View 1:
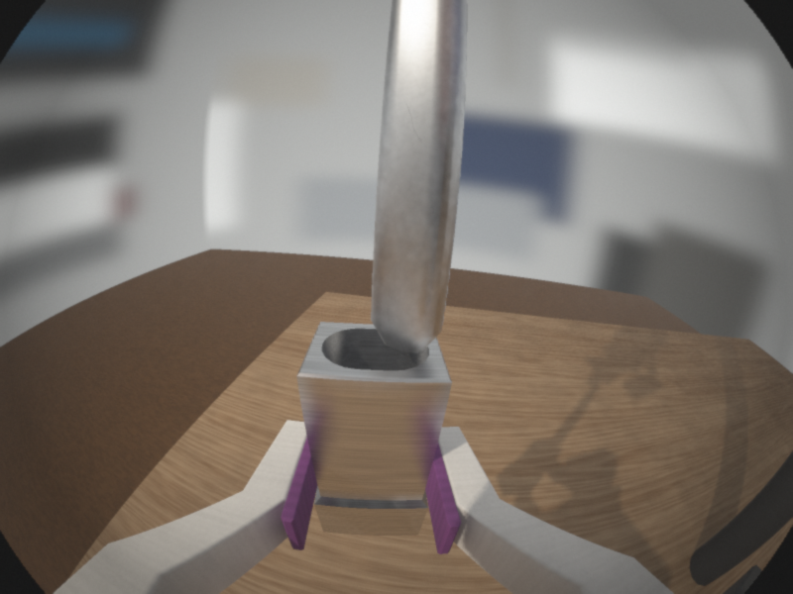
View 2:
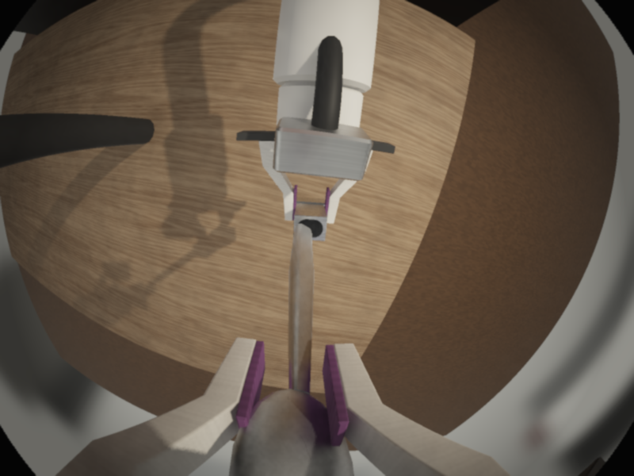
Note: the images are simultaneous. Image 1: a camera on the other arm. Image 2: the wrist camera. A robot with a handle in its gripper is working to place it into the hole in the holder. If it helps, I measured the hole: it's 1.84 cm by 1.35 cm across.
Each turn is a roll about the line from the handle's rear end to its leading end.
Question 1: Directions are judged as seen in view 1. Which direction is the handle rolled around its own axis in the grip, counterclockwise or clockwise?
clockwise

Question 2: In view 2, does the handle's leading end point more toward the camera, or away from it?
away
